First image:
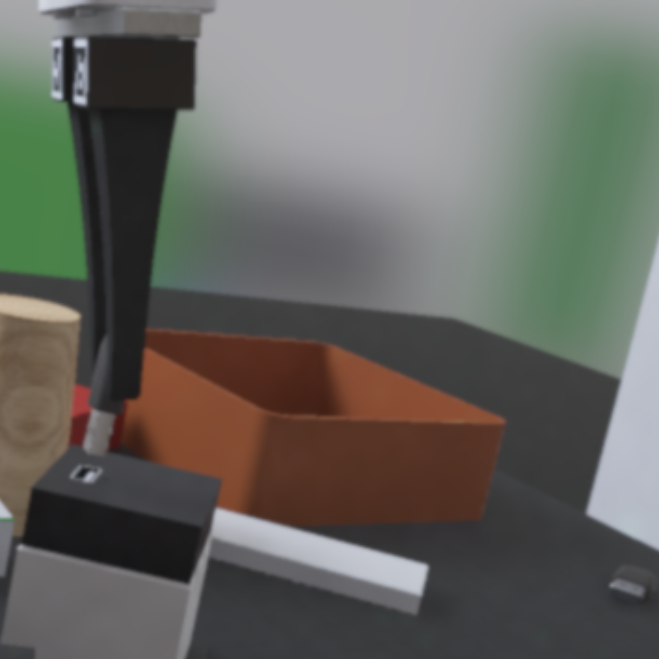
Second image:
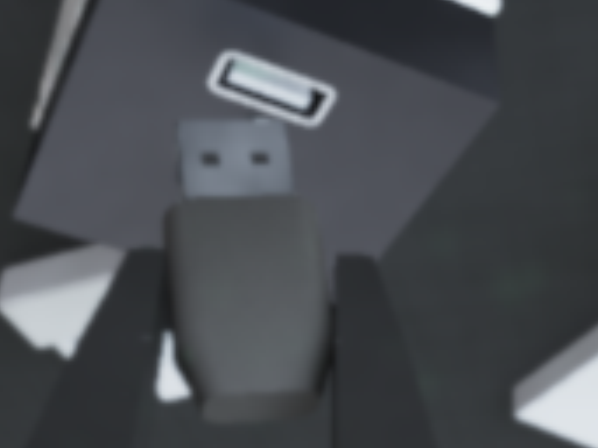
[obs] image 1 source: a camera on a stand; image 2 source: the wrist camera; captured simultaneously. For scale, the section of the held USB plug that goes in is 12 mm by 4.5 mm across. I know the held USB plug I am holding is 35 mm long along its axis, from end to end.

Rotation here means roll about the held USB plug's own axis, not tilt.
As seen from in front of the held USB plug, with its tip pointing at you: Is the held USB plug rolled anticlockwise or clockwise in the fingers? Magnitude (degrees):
6° anticlockwise

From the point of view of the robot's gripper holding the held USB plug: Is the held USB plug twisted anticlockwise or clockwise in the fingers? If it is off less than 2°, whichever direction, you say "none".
Clockwise

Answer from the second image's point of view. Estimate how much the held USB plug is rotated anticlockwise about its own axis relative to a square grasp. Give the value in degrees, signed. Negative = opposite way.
-6
